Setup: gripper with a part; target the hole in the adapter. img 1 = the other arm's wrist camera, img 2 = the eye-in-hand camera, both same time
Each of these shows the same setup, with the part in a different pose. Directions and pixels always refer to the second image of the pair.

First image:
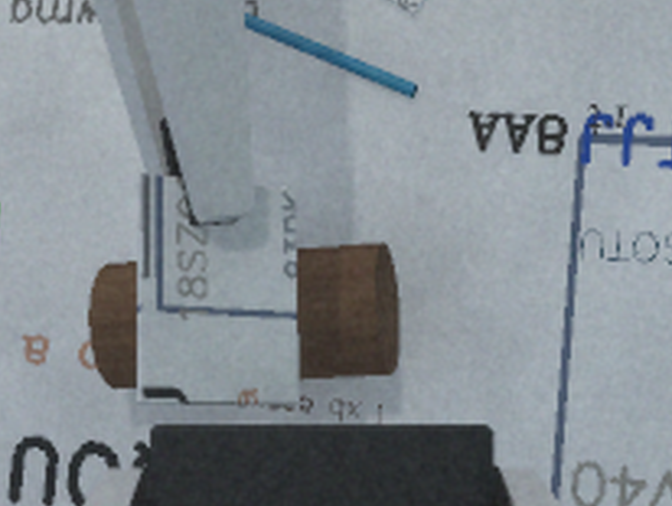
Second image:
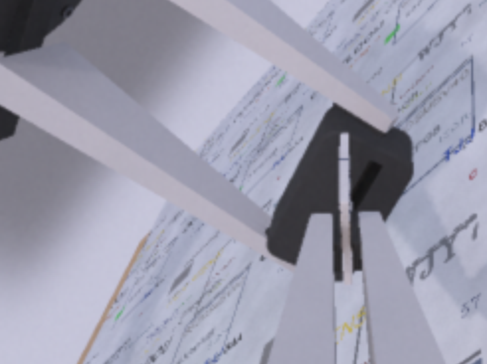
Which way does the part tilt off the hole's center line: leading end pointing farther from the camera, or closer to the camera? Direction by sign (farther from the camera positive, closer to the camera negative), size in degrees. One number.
0
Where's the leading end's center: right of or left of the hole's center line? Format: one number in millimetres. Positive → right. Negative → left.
-3.3
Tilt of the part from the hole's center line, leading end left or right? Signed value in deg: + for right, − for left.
-3
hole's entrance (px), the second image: (355, 198)
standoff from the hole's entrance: 2.9 mm

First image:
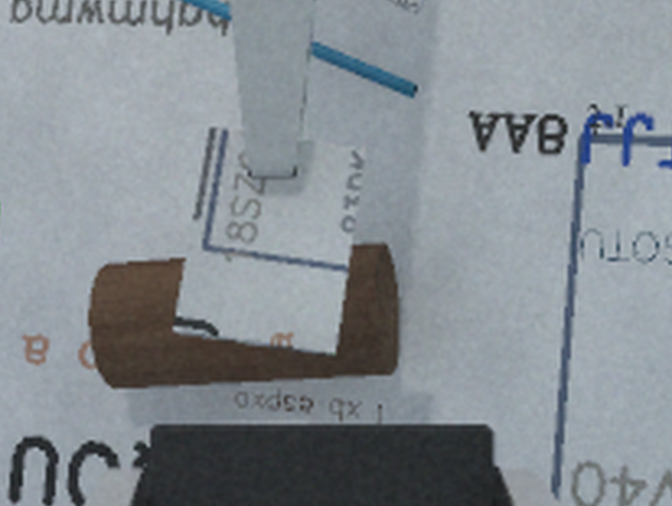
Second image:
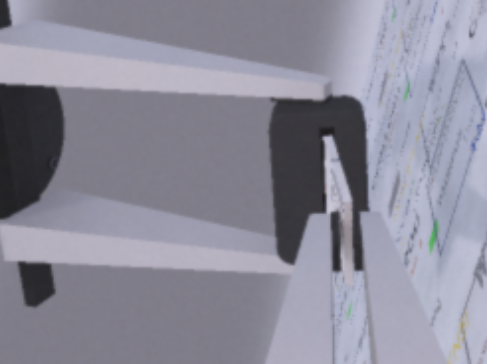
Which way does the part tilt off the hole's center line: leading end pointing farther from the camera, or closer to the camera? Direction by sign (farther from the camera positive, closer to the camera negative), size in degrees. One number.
-8
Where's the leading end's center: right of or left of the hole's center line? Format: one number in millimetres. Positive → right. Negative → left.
0.1
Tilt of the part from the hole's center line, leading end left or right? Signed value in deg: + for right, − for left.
-8
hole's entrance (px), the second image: (328, 170)
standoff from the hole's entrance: 11.9 mm

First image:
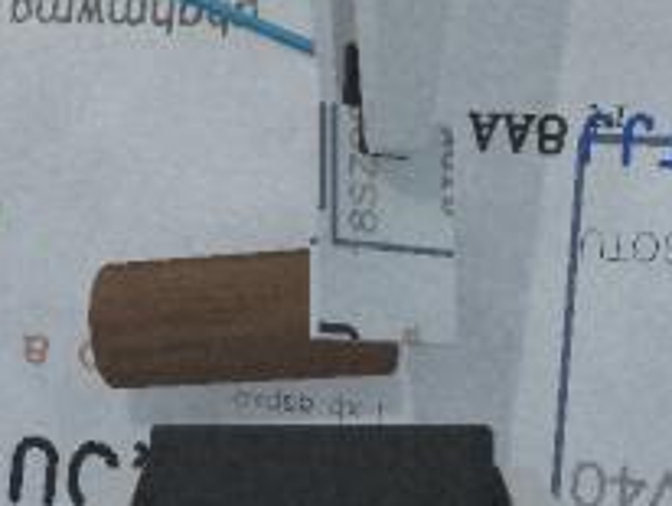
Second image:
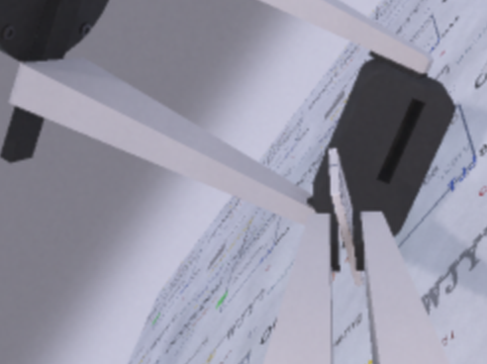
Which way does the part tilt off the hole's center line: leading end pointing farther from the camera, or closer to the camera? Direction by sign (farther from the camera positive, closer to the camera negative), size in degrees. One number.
0
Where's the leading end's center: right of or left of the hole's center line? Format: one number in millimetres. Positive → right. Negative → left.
-18.0
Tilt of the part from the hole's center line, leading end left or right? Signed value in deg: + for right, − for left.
0
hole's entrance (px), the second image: (400, 141)
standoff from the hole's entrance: 11.3 mm

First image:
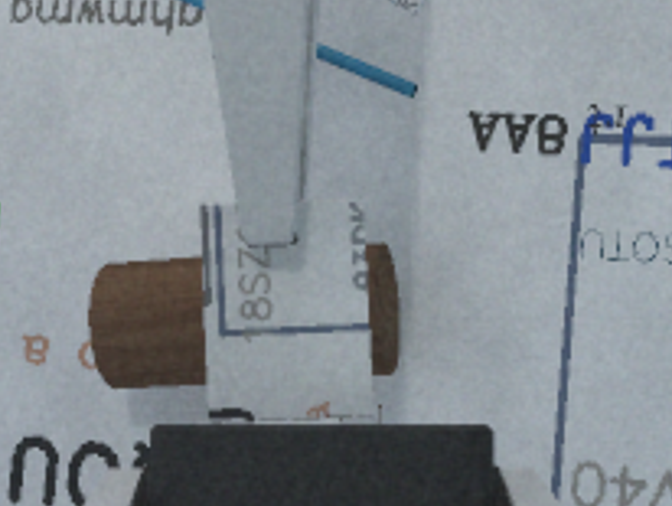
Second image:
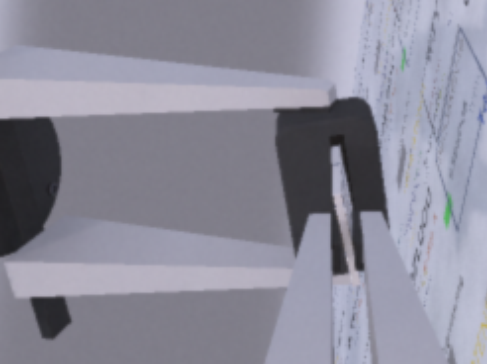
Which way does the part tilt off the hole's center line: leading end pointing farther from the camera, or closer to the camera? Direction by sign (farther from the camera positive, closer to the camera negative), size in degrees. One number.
3
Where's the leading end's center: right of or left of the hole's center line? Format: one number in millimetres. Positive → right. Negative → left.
0.0
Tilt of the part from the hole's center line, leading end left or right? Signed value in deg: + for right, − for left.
2
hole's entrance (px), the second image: (342, 179)
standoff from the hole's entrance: 0.8 mm

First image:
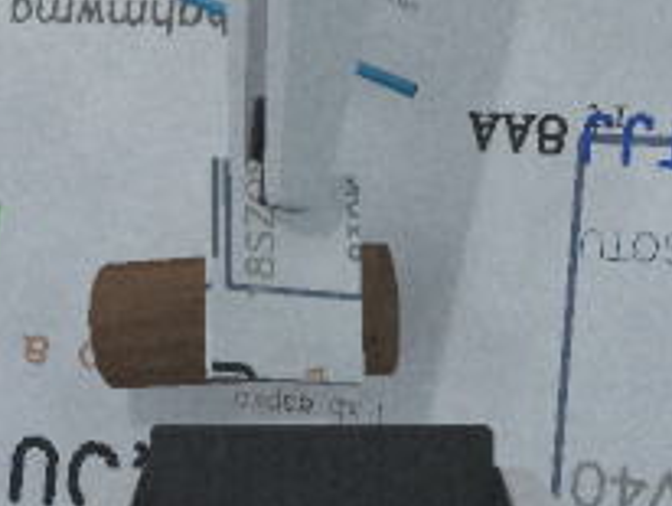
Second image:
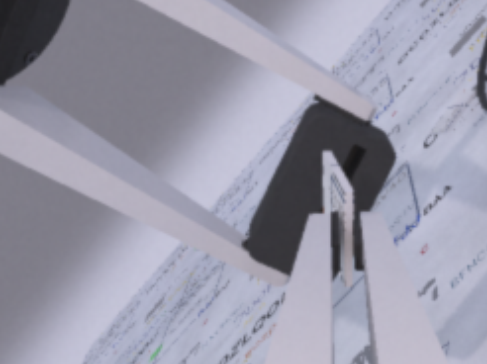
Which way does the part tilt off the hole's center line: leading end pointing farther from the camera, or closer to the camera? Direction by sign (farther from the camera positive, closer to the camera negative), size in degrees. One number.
-3
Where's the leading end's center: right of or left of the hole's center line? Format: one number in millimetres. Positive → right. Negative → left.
-3.8
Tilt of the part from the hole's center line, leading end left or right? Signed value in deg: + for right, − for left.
-6
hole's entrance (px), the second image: (339, 187)
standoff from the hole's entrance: 6.2 mm
